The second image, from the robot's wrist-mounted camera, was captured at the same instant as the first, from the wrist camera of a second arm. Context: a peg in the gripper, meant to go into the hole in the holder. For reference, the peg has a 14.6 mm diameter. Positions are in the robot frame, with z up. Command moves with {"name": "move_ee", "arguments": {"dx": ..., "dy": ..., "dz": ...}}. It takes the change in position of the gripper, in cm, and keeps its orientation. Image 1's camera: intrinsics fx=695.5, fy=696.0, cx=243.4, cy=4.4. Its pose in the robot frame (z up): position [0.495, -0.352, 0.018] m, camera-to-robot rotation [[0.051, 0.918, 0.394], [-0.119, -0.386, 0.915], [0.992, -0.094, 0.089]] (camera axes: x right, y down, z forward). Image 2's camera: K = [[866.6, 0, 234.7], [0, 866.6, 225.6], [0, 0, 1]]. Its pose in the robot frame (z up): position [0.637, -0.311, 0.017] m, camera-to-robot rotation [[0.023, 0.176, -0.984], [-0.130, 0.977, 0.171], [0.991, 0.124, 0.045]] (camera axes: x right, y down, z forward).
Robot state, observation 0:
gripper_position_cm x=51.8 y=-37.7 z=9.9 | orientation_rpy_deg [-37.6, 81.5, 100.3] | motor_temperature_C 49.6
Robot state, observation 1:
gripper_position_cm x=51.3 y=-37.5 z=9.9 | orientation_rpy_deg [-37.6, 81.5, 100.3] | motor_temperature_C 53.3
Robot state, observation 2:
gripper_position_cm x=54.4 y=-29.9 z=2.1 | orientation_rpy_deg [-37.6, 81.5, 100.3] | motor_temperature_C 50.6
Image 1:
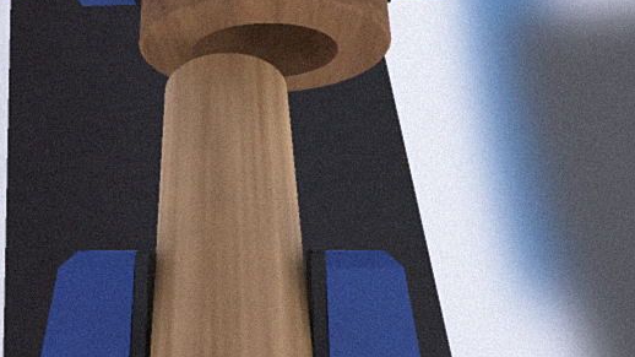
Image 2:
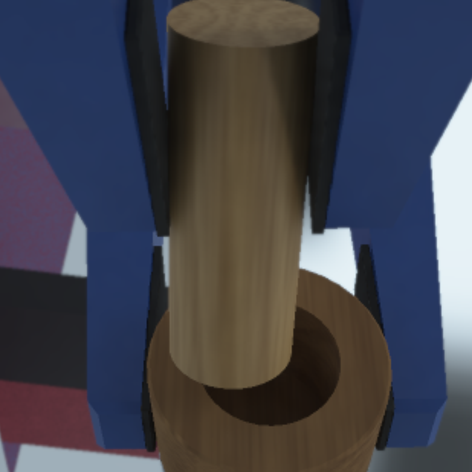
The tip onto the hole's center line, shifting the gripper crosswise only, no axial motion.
{"name": "move_ee", "arguments": {"dx": -0.1, "dy": -0.1, "dz": 0.5}}
